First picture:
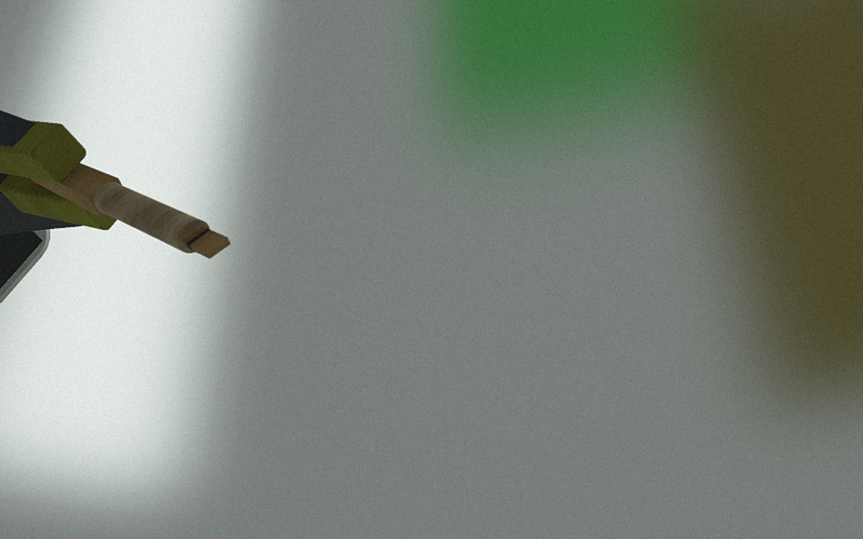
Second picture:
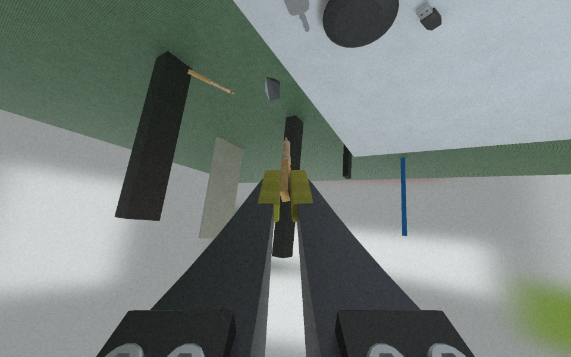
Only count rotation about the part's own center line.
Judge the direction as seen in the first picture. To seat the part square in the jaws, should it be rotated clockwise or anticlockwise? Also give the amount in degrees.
13° anticlockwise

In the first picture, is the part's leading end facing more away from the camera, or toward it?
Toward

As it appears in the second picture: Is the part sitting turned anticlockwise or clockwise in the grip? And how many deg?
13° anticlockwise
